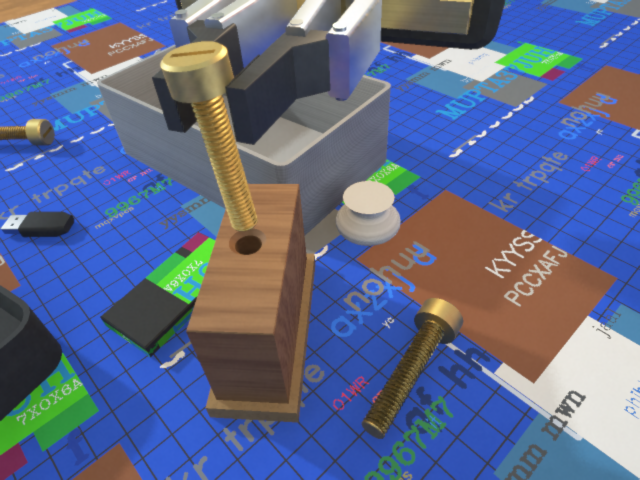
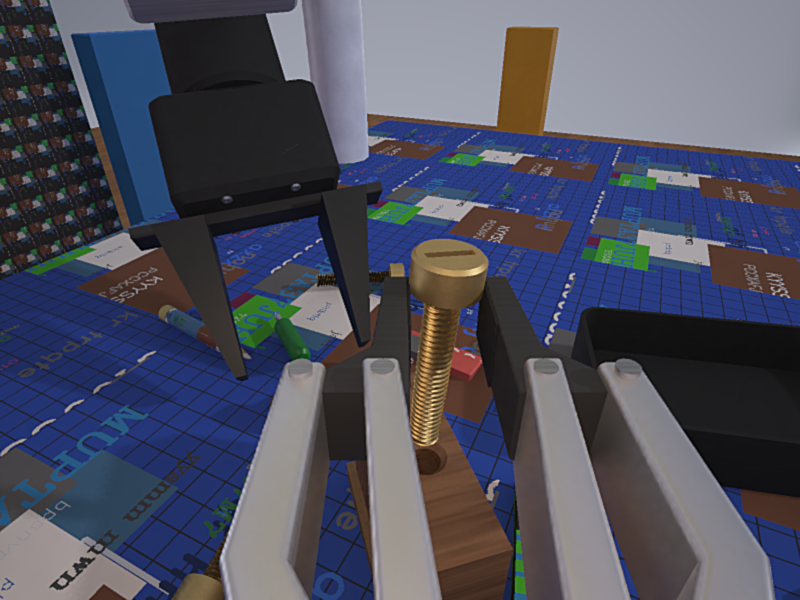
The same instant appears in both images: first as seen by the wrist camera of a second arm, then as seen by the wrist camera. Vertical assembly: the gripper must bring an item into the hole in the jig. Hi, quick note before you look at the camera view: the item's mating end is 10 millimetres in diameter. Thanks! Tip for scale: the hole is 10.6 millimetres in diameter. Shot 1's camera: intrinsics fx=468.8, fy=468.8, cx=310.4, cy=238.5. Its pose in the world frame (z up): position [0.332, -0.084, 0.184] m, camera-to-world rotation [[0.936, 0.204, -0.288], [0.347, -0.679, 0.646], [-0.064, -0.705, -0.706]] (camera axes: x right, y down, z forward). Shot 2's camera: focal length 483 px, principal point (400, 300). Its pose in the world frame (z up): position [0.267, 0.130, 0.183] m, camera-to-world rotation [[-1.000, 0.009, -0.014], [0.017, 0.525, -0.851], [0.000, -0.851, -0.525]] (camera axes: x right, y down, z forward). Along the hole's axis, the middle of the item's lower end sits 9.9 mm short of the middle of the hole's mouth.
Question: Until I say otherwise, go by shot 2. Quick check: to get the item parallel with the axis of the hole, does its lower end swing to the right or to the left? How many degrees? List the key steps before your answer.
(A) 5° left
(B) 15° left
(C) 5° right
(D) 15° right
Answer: Lower end at (423, 435)
50 mm back along its center line: (443, 300)
If it were straight, that would be at (427, 299)
The difference has a component of 15.6 px to the right
At about 3.87 px/mm, that's 15.6 / 3.87 = 4.0 mm
Its back end leans asin(4.0 / 50) = 5° that way, so its lower end points to the left
Answer: C
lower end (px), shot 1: (245, 223)
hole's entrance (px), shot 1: (247, 241)
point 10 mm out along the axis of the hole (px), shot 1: (243, 222)
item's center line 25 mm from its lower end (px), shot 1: (227, 167)
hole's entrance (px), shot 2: (424, 456)
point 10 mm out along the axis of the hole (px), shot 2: (425, 435)
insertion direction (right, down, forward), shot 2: [0.00, 0.85, 0.53]
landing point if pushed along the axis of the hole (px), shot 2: (422, 456)
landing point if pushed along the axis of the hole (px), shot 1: (249, 242)
